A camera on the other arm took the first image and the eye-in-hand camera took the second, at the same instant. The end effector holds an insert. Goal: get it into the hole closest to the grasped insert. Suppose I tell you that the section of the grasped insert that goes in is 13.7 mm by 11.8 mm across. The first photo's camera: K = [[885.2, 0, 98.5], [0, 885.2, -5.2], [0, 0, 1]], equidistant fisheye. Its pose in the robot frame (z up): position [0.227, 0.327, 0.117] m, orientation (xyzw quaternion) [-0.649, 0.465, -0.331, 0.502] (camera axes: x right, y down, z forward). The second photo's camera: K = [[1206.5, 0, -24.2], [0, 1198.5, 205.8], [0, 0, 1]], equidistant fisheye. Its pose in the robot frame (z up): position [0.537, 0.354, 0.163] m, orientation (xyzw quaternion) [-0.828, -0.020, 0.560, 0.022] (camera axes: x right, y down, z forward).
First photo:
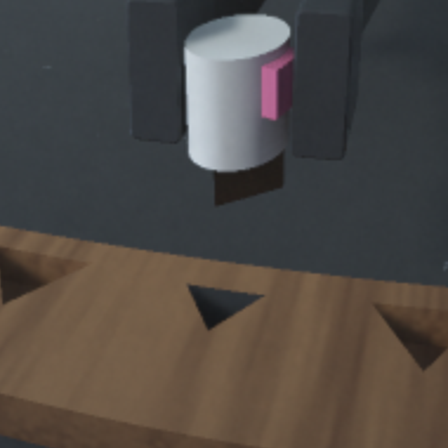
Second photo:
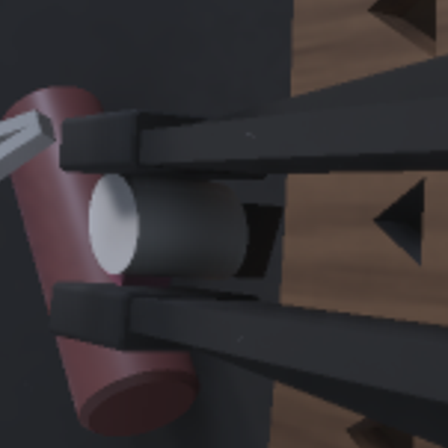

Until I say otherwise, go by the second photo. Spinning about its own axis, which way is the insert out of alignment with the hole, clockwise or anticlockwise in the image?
It's out clockwise.
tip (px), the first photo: (239, 187)

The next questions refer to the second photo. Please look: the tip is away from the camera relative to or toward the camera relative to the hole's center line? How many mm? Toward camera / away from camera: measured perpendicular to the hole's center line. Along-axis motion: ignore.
4.2 mm away

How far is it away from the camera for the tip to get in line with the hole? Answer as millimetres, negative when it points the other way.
-4.2
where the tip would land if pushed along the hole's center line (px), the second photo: (389, 241)
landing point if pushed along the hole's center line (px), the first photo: (234, 318)
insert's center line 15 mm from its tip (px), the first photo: (239, 113)
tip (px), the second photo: (264, 234)
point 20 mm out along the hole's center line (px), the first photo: (222, 217)
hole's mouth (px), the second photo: (405, 221)
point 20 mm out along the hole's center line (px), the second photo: (322, 215)
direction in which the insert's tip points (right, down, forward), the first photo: [0.08, 0.94, 0.33]
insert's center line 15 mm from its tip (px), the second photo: (189, 228)
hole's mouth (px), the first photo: (219, 303)

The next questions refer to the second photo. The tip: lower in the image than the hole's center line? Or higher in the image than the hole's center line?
lower

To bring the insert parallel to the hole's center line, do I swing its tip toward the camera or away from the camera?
away

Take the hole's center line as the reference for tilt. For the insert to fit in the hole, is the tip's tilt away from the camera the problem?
No

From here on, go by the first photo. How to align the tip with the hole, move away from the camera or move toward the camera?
away
